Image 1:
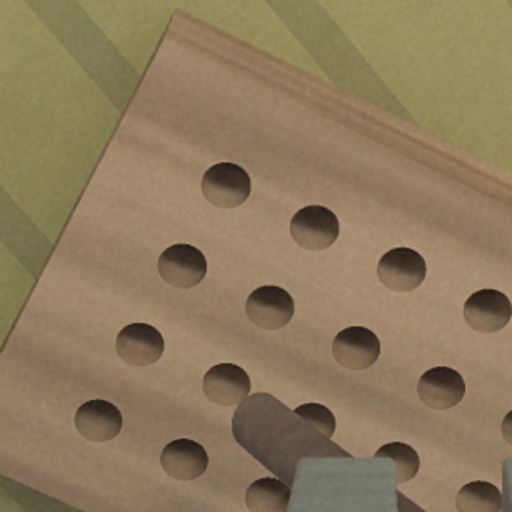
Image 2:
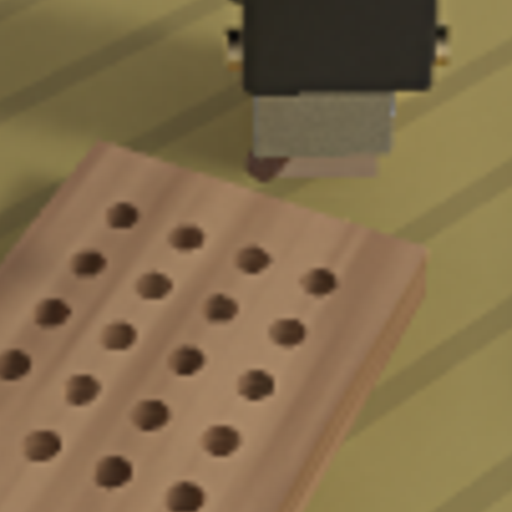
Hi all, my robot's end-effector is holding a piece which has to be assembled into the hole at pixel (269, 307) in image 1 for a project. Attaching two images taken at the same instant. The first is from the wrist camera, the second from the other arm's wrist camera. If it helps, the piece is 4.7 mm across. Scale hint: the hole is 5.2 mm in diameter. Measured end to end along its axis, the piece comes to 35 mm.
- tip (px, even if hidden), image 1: [254, 418]
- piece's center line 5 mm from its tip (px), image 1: [279, 438]
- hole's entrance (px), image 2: [219, 308]
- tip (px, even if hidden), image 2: [261, 166]
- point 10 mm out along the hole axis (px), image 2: [219, 257]
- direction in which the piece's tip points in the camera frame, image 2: [-0.31, 0.41, 0.86]
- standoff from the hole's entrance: 26.8 mm
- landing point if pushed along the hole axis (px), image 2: [260, 308]
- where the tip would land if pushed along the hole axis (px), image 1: [271, 259]
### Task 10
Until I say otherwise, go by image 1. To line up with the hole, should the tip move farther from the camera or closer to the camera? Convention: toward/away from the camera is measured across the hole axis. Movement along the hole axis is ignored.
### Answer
farther
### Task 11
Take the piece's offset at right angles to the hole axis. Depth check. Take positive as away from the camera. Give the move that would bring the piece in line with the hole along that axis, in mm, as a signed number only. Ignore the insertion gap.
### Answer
+5.6
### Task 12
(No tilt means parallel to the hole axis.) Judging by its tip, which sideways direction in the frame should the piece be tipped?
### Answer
Right
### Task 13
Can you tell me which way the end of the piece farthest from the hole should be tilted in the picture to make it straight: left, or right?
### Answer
Left
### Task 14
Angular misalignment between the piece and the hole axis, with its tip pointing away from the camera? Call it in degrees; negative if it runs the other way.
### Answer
18
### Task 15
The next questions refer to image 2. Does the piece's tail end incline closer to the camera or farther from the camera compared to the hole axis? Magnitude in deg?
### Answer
28 degrees closer
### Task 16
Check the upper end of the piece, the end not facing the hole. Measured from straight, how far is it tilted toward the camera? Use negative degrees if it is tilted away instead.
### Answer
28°
